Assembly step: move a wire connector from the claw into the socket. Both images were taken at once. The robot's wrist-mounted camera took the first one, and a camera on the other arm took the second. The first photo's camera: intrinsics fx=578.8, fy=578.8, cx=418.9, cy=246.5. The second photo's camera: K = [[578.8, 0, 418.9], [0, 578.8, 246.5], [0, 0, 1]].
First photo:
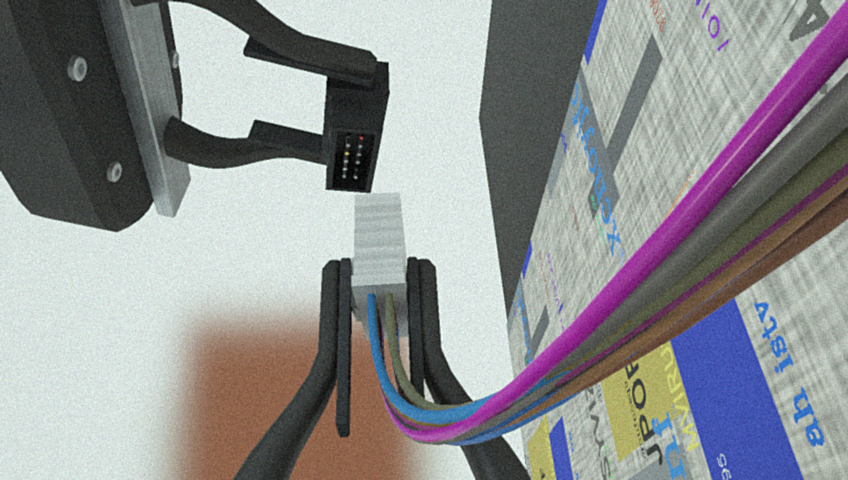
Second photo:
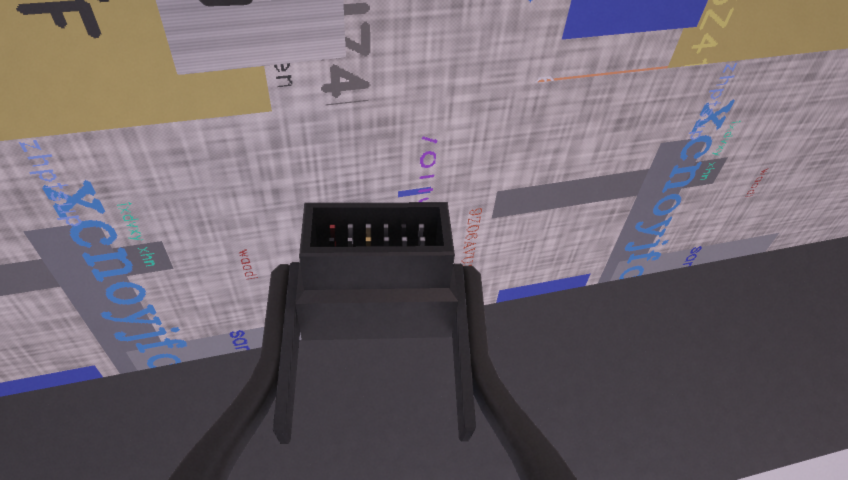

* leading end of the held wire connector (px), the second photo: [261, 49]
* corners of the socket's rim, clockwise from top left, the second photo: [313, 207], [439, 207], [444, 246], [309, 247]
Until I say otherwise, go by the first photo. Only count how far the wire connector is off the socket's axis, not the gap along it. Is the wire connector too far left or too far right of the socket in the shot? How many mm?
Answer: Right, 6.7 mm
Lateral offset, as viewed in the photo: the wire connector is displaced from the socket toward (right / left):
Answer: Right
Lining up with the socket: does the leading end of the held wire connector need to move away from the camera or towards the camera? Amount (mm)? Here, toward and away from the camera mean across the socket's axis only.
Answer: 14.7 mm away
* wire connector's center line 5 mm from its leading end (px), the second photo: [254, 13]
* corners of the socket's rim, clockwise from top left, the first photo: [337, 131], [375, 134], [365, 190], [331, 187]
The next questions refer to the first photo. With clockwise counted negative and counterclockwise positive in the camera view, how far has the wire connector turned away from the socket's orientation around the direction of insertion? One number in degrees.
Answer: +12.8°
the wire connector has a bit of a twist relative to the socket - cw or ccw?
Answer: ccw
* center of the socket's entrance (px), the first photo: [352, 162]
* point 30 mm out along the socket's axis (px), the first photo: [350, 266]
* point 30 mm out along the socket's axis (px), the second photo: [378, 62]
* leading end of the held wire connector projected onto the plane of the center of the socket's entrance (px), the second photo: [285, 205]
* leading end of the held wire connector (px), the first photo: [382, 224]
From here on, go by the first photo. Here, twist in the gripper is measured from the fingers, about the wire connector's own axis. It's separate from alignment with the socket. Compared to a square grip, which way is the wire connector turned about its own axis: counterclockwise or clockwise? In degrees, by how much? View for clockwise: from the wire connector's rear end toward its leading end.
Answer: 5.1 deg counterclockwise
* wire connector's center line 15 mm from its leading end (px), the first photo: [383, 289]
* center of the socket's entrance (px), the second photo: [377, 226]
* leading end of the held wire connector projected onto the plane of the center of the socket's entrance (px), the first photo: [380, 121]
